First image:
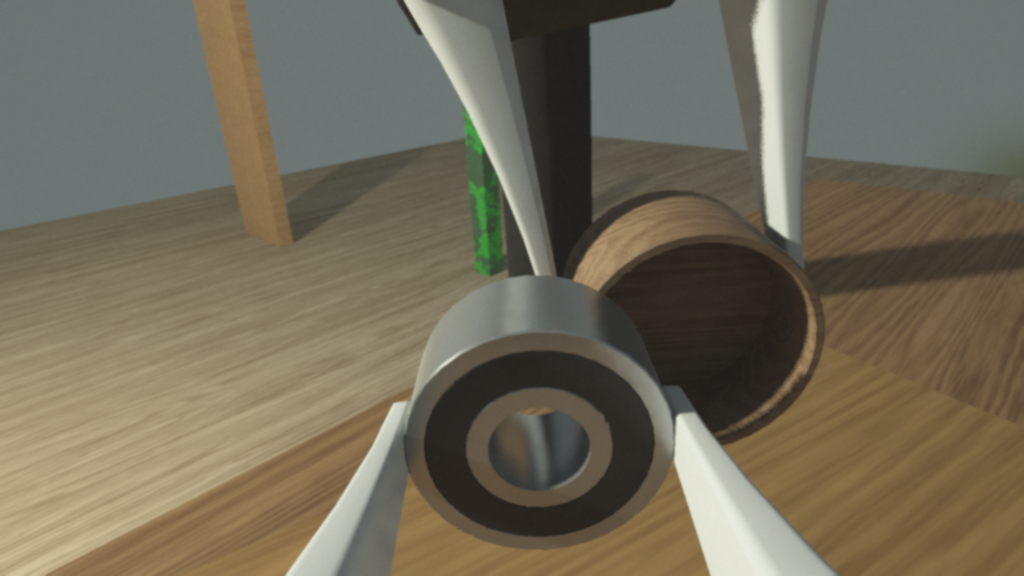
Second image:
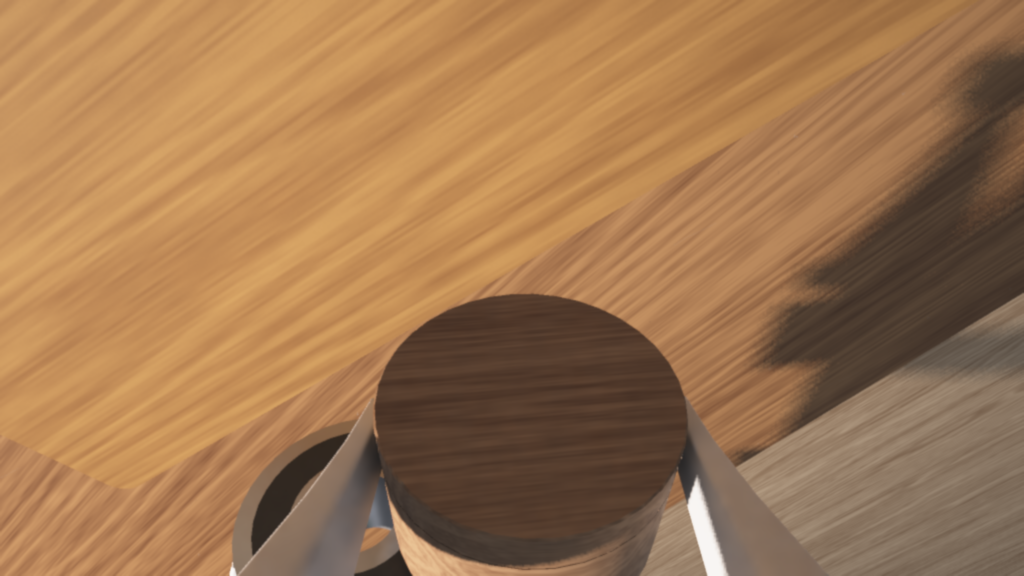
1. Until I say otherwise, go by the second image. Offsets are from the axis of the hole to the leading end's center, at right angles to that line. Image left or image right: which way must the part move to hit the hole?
Image right

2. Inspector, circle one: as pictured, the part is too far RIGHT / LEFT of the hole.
Left

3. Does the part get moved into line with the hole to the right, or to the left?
right
